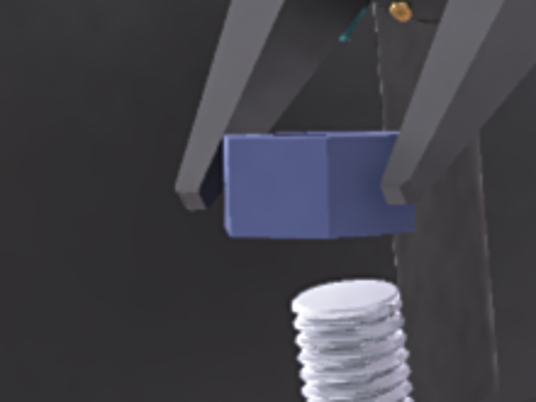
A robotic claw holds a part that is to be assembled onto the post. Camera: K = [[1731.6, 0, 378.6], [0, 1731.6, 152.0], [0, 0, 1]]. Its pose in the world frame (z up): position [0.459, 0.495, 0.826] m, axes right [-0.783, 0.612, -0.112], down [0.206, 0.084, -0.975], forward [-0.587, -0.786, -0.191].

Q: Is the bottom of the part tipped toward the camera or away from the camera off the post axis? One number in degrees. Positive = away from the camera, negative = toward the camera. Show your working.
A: Bottom at (318,230)
10 mm back along its center line: (317,174)
If it were straight, that would be at (311,175)
The difference has a component of 1.7 px away from the camera
At about 1.13 px/mm, that's 1.7 / 1.13 = 1.5 mm
Its tail end leans asin(1.5 / 10) = 9° that way, so its bottom points toward the camera
So: -9
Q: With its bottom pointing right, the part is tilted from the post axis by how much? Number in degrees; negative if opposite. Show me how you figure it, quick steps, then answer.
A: Bottom at (318,230)
10 mm back along its center line: (317,174)
If it were straight, that would be at (311,175)
The difference has a component of 5.6 px right
At about 5.67 px/mm, that's 5.6 / 5.67 = 1.0 mm
Its tail end leans asin(1.0 / 10) = 6° that way, so its bottom points left
So: -6
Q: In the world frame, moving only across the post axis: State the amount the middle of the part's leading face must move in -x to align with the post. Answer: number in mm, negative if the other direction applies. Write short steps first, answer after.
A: Move right ≈ 3.5 mm, along [-0.82, 0.57, 0.00]
Move away from the camera ≈ 0.8 mm, along [-0.57, -0.82, 0.00]
x: 3.5 × -0.82 + 0.8 × -0.57 = -3.3 mm
So: 3.3
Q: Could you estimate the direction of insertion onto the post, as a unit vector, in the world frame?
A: [0.00, 0.00, -1.00]
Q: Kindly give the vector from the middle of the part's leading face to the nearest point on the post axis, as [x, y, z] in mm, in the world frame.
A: [-3.3, 1.4, 0.0]
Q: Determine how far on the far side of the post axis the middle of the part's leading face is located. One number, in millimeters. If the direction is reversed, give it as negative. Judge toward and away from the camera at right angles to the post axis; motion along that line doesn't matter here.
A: -0.8
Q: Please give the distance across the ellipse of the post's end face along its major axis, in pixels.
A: 101
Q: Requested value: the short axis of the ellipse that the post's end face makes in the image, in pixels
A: 27
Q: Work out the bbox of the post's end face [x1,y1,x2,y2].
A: [295, 280, 396, 309]
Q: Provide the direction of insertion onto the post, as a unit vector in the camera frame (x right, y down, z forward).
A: [0.11, 0.98, 0.19]
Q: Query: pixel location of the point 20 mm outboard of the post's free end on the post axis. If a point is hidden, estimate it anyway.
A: (332,186)
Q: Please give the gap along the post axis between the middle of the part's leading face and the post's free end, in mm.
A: 12.5
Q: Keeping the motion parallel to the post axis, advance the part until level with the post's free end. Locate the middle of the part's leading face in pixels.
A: (326,298)
